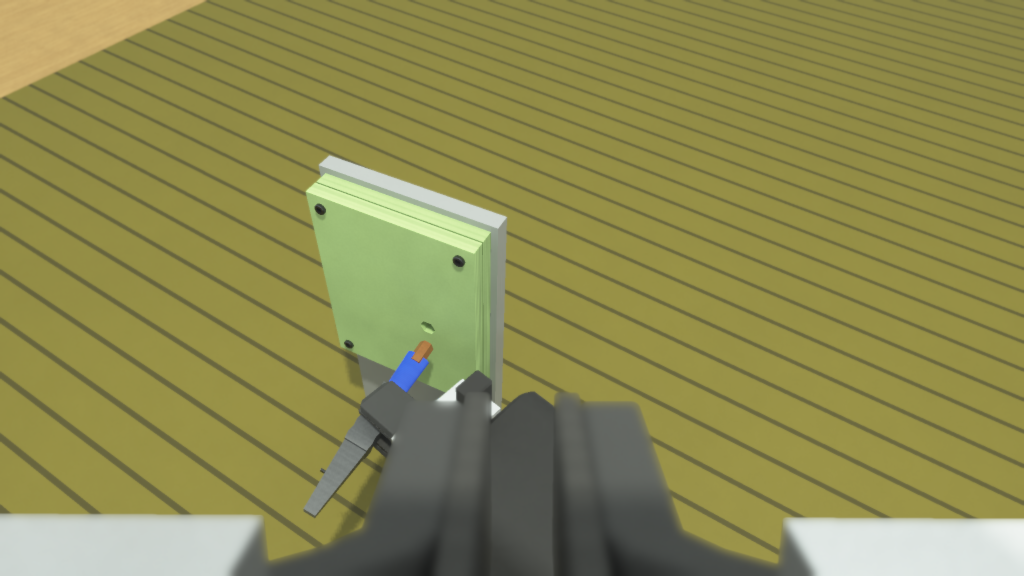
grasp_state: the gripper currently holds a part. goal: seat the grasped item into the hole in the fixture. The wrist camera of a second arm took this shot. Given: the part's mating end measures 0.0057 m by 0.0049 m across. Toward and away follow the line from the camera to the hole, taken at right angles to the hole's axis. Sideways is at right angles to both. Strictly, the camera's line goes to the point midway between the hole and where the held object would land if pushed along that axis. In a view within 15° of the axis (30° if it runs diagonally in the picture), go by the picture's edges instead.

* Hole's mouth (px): [427, 327]
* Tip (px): [427, 345]
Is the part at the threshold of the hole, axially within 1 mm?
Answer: No
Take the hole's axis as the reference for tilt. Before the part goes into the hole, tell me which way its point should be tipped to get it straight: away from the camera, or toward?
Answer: Away
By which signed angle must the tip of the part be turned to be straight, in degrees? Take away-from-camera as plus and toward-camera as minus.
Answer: +3°
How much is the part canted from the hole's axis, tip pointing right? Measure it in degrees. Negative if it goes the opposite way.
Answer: -2
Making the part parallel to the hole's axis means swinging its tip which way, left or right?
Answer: Right
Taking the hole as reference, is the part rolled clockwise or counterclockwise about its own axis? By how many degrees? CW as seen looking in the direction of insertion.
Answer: Can't tell exactly from this view: somewhere between 34° clockwise and 4° clockwise. A closer look or another angle would help.
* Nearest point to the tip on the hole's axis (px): [419, 338]
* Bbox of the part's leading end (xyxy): [420, 340, 433, 349]
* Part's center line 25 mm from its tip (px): [390, 396]
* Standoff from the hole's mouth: 6.1 mm
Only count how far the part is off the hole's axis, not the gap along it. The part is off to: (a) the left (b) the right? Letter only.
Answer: b
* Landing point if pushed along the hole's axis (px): [435, 333]
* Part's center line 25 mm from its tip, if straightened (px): [390, 394]
